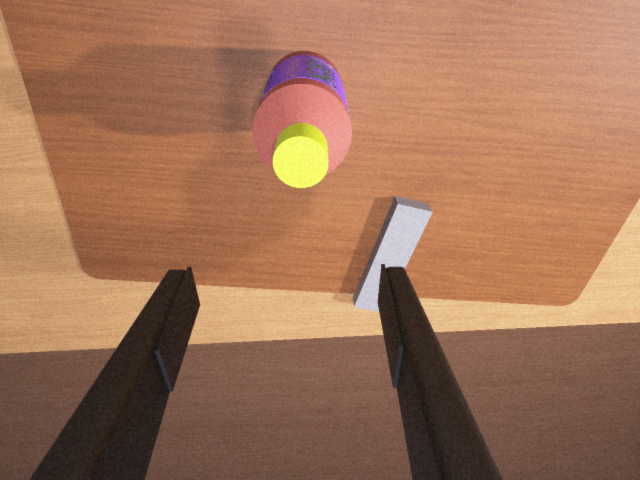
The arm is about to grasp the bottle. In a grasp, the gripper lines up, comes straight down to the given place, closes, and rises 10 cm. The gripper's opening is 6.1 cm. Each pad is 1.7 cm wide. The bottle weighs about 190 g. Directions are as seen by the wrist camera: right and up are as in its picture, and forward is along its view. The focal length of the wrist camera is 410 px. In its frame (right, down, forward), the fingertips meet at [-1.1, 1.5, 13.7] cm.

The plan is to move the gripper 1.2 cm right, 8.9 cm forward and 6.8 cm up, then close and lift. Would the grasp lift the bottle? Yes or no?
Yes

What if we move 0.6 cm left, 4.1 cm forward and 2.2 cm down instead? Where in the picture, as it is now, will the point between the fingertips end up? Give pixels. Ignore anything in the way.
[281, 325]

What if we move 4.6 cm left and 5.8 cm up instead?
[151, 111]

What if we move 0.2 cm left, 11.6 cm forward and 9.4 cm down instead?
[299, 417]

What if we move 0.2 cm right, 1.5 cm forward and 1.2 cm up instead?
[297, 248]
